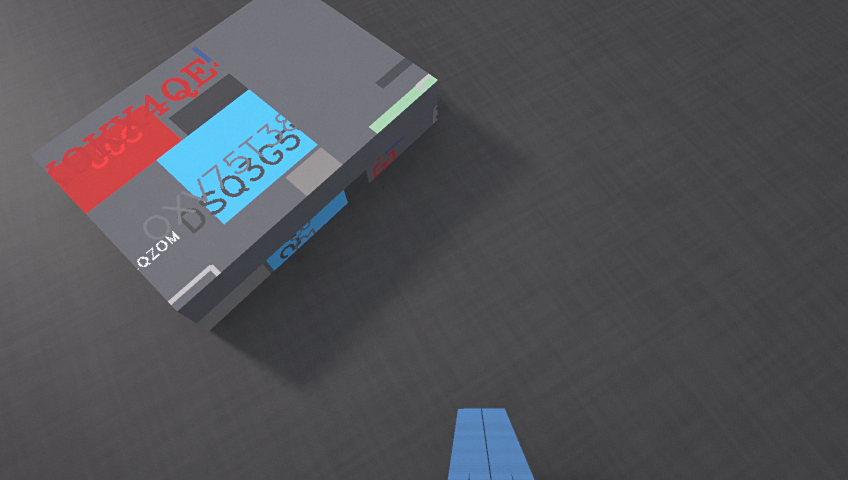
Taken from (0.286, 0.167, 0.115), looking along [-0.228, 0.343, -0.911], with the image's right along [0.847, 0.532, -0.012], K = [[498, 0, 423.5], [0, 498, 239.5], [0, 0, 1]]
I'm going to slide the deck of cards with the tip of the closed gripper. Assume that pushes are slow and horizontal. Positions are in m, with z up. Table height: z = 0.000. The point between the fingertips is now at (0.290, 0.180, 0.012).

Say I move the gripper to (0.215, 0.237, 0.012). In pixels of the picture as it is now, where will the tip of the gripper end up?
(342, 69)

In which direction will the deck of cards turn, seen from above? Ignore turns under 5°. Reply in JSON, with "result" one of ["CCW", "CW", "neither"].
{"result": "CCW"}
